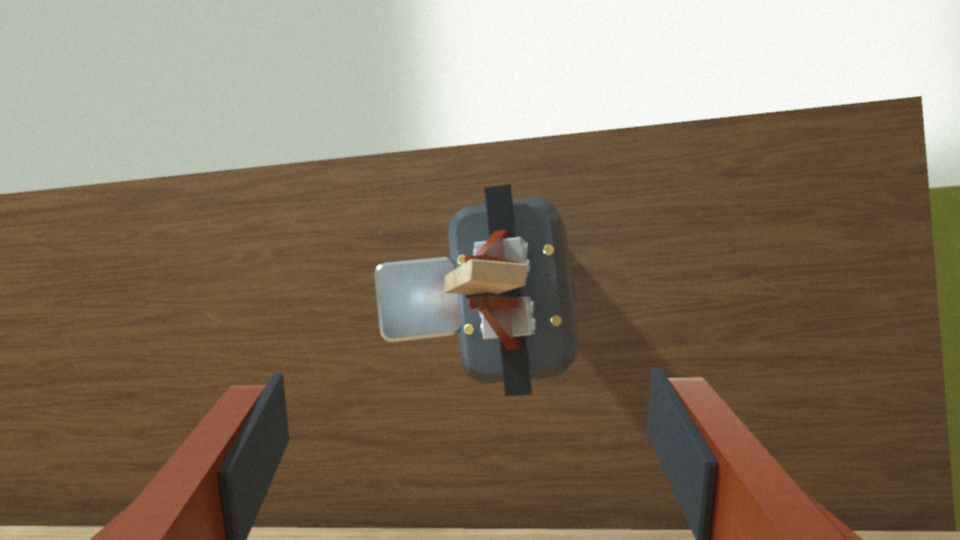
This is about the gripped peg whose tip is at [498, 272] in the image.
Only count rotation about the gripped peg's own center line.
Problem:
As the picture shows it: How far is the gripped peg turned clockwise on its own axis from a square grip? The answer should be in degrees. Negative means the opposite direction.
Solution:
10

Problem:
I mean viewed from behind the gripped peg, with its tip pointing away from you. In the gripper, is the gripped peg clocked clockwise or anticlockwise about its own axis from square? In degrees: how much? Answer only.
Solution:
10° anticlockwise

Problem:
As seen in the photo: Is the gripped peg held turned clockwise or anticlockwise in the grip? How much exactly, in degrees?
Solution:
10° clockwise

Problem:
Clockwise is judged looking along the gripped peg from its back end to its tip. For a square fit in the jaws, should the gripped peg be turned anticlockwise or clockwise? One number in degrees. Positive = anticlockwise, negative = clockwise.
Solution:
-10
